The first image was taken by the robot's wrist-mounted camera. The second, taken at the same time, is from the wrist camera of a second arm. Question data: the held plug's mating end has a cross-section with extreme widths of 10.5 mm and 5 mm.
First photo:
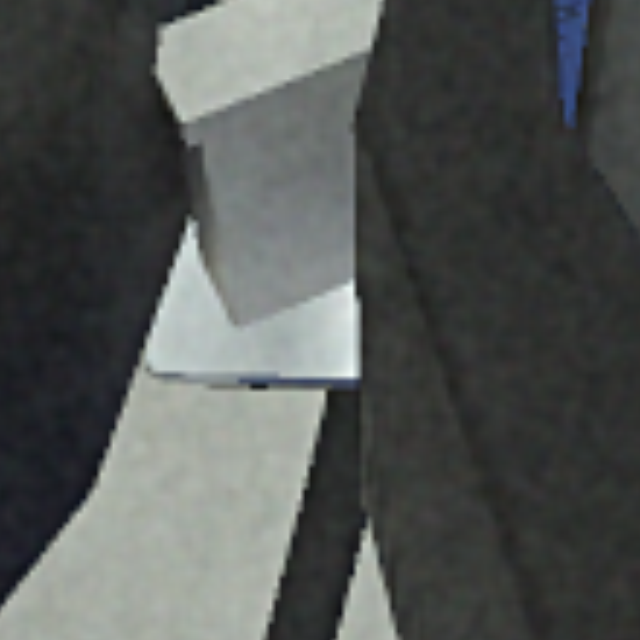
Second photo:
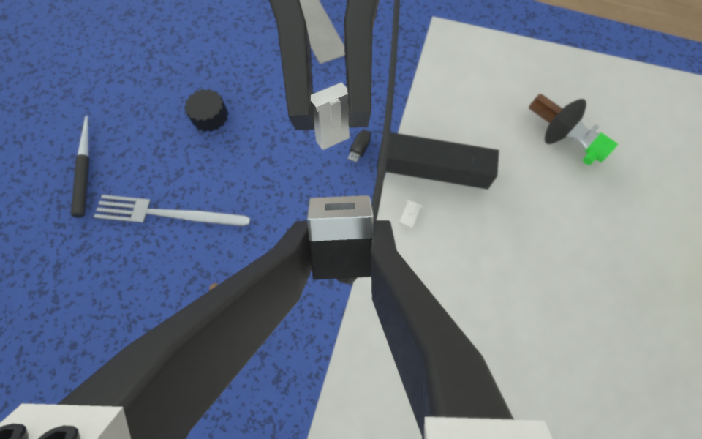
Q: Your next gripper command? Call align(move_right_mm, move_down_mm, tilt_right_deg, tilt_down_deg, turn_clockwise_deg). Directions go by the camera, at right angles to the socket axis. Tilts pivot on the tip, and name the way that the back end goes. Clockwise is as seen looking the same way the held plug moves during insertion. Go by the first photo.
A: align(-1.2, -2.7, -1, 29, 28)
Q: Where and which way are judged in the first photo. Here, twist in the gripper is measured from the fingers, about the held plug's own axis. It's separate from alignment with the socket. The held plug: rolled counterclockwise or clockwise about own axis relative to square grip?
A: counterclockwise
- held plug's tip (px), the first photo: [311, 256]
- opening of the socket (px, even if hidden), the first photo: [339, 233]
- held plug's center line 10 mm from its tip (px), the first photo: [295, 147]
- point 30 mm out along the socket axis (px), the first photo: [272, 196]
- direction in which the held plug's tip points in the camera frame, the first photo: [0.07, 0.63, 0.77]
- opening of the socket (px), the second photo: [339, 206]
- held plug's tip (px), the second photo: [332, 139]
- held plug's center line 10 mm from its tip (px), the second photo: [331, 117]
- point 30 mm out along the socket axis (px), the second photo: [335, 124]
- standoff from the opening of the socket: 24.1 mm
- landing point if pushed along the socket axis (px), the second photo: [336, 203]
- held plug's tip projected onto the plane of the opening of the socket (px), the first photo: [360, 279]
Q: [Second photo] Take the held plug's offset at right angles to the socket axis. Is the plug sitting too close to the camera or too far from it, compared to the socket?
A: Too far
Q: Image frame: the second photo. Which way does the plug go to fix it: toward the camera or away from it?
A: Toward the camera, 2.6 mm.
